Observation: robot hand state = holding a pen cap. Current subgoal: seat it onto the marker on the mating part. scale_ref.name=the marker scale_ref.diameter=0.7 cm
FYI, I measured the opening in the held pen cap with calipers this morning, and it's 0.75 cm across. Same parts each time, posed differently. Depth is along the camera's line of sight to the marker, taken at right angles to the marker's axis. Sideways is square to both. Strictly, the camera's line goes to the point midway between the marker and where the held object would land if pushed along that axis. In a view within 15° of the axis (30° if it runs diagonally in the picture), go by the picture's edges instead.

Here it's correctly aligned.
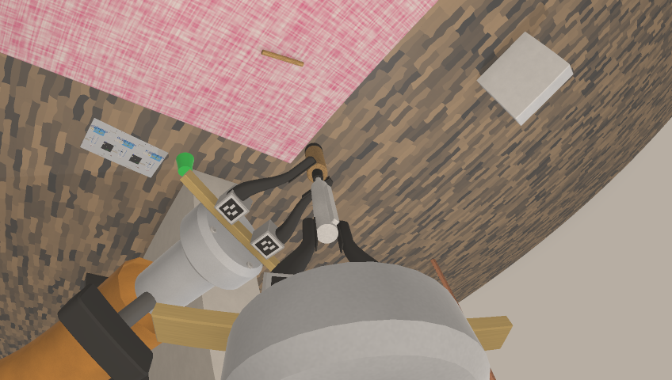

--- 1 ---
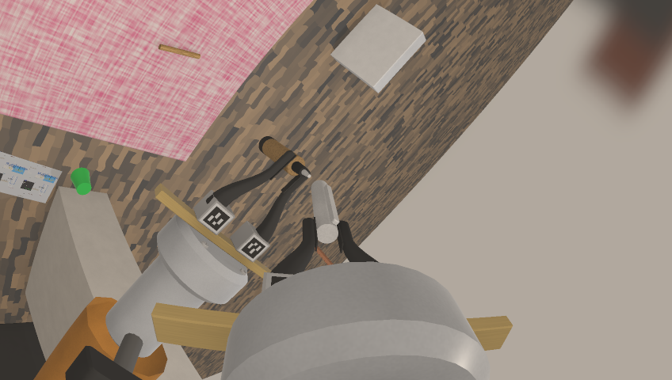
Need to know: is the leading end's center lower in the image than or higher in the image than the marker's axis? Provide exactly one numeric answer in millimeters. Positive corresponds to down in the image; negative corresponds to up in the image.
1.8

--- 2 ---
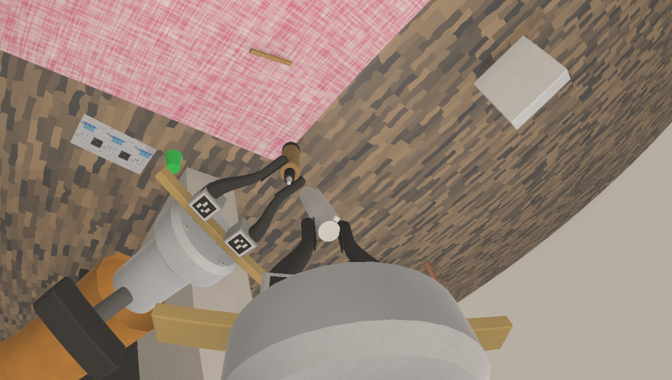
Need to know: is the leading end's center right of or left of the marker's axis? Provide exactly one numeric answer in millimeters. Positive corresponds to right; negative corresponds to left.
10.7

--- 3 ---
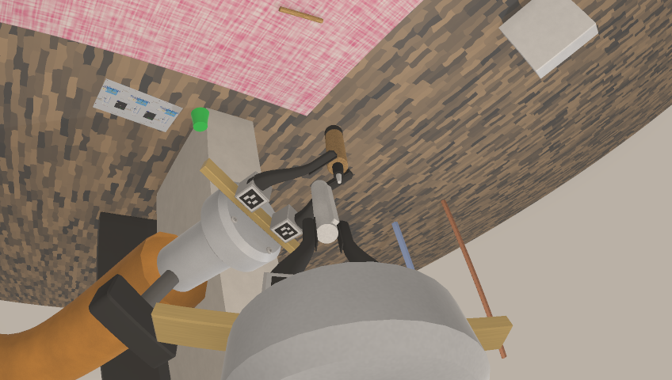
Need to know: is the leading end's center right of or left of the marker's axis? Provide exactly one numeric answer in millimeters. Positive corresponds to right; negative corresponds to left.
-11.7

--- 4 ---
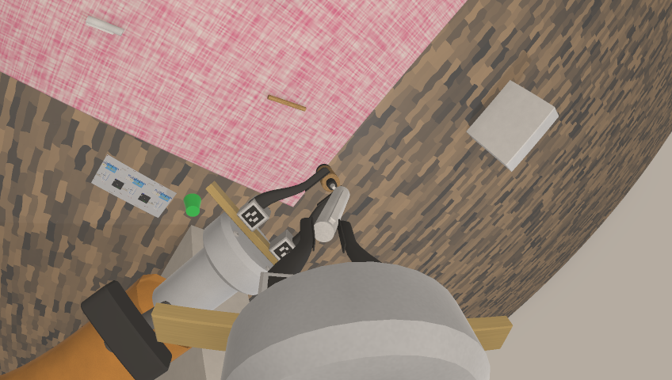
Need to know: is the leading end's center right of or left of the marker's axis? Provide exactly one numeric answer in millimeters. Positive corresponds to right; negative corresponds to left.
0.4

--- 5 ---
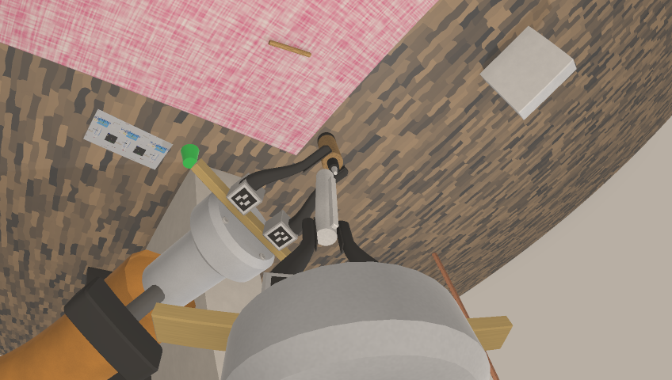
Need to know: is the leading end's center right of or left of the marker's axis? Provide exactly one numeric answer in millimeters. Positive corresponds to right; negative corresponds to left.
-6.2

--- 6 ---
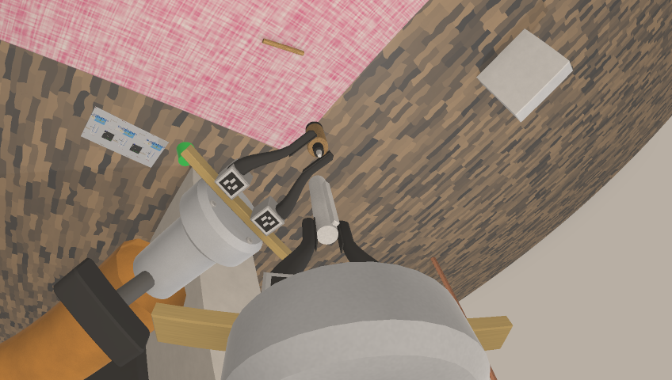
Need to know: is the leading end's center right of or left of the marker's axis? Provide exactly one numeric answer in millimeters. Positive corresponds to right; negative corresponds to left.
-4.0

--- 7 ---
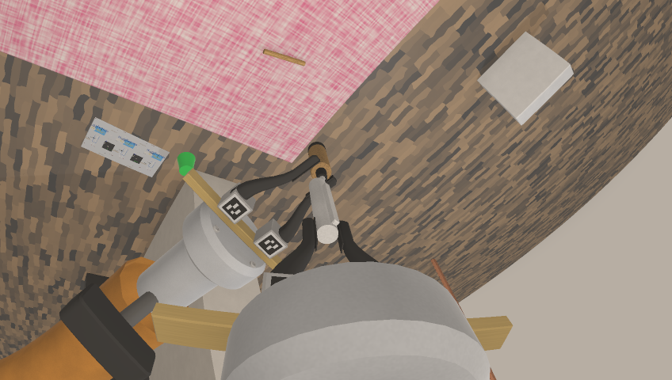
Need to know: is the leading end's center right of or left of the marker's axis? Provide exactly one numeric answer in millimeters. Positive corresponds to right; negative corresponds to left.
-3.5
